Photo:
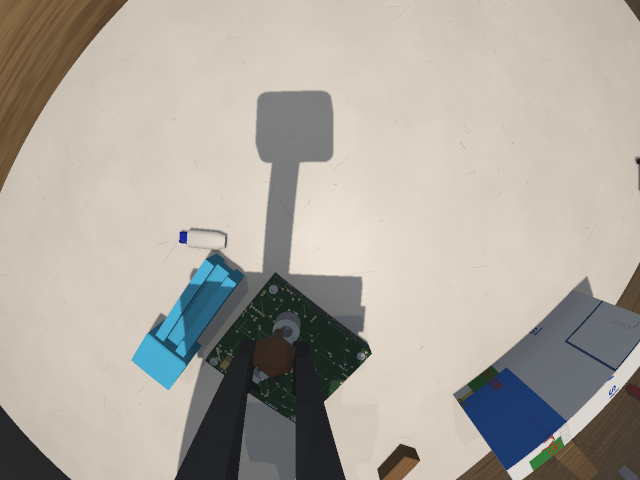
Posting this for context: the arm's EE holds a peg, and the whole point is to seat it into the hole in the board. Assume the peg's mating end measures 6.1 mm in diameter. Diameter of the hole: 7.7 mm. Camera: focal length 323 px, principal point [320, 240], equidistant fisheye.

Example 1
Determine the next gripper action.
Swing the peg's rear end 5° further from the camera, pivoting on its tip. Move the peg 4 mm to the right and 8 mm further from the camera. Then slide it straight in.
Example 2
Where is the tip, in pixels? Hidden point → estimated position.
[278, 333]
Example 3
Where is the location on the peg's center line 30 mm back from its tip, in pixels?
[274, 354]
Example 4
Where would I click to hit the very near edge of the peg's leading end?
[279, 328]
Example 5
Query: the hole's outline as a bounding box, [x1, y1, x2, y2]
[279, 326, 292, 337]
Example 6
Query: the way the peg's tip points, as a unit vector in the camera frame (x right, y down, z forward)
[-0.06, -0.03, 1.00]
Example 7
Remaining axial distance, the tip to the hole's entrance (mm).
23 mm
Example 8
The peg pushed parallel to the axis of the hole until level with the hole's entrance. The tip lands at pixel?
[282, 319]
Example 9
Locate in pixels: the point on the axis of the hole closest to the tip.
[282, 348]
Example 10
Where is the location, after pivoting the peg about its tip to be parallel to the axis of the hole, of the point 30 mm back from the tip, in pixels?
[271, 359]
